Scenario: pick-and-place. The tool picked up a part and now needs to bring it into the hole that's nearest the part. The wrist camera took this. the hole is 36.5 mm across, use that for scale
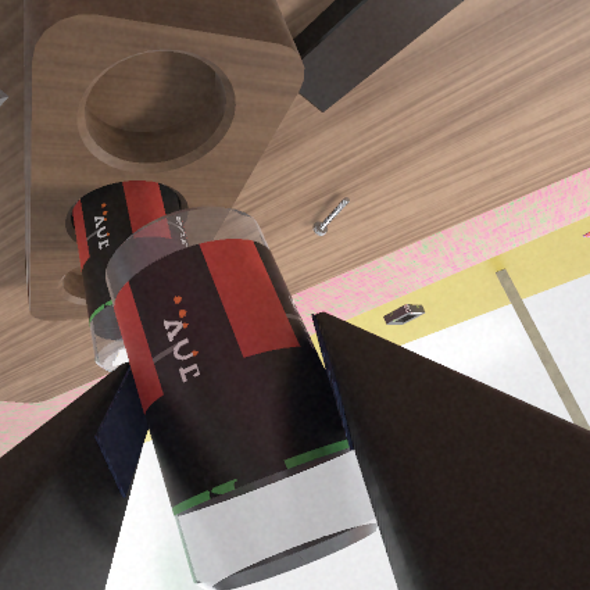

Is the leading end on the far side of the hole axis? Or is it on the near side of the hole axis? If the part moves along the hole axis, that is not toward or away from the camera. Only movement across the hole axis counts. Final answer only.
near side
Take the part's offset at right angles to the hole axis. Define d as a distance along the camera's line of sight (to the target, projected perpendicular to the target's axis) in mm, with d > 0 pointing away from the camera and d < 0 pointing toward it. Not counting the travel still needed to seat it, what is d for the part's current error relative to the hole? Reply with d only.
-3.4
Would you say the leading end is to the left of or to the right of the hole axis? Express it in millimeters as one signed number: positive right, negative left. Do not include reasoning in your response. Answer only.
-2.2
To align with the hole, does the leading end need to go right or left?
right
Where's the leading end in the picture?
(182, 252)
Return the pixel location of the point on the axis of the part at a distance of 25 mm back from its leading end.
(221, 356)
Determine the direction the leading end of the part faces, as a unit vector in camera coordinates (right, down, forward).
[-0.33, -0.86, 0.39]
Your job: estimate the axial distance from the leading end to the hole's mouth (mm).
41.0 mm
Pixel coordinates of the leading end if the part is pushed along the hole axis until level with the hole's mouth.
(147, 112)
